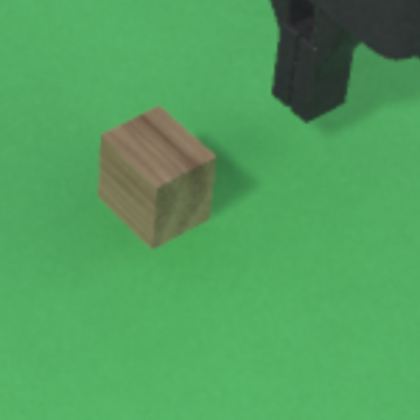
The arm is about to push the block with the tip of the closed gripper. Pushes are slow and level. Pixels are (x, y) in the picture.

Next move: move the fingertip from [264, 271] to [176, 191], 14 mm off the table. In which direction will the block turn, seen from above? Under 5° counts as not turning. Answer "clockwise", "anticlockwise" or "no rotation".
no rotation
